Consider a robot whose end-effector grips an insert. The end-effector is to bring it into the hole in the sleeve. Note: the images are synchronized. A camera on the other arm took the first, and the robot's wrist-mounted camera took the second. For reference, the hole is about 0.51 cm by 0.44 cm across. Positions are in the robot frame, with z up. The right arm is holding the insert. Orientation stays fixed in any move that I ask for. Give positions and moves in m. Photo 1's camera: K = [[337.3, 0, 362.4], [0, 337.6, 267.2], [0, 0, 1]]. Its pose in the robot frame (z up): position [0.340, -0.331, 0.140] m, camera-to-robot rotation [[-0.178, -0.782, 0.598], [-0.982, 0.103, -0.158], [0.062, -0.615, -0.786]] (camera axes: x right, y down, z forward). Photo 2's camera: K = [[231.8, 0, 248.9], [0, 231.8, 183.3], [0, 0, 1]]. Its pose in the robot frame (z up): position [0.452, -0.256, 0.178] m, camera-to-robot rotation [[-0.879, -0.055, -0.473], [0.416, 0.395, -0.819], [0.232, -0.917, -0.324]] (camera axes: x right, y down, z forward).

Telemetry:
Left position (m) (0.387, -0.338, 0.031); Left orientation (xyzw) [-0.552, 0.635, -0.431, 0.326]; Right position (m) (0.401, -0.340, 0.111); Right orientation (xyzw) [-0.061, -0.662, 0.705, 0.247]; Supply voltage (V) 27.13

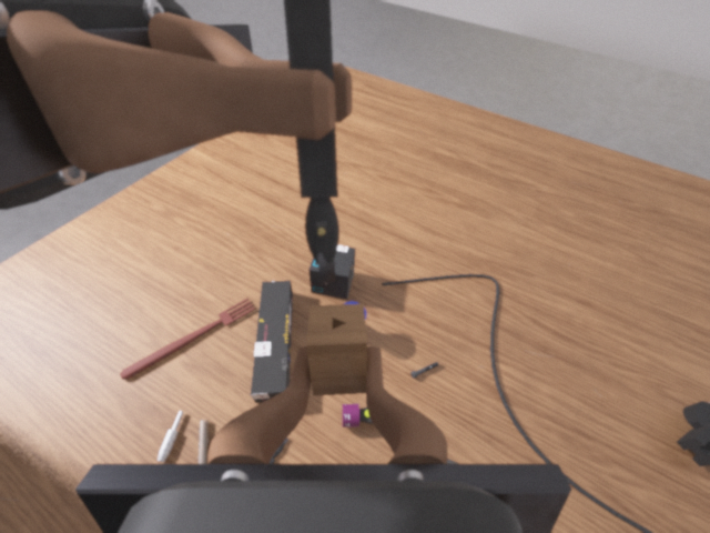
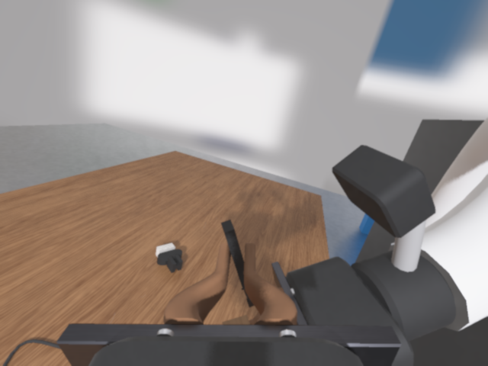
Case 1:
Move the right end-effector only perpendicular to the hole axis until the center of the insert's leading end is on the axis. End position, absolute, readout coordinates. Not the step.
(0.409, -0.343, 0.109)
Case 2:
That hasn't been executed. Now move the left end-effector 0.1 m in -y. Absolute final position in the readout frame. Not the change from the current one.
(0.387, -0.438, 0.031)
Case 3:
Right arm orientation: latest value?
[-0.061, -0.662, 0.705, 0.247]
